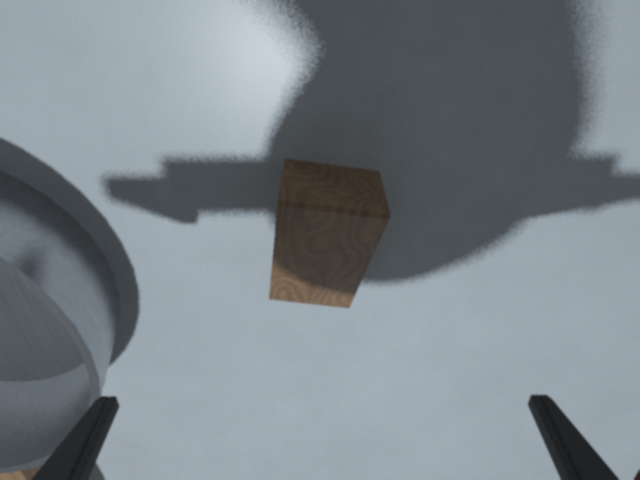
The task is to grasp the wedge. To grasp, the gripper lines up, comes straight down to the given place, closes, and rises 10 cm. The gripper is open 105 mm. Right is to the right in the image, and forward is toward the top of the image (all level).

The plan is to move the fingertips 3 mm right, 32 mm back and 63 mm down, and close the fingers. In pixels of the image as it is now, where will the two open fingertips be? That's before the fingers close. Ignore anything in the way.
[199, 324] and [459, 323]

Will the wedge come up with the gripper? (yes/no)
no

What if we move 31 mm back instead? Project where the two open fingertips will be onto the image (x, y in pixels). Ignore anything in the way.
[143, 470] and [503, 469]

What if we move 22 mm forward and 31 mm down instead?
[140, 259] and [506, 257]
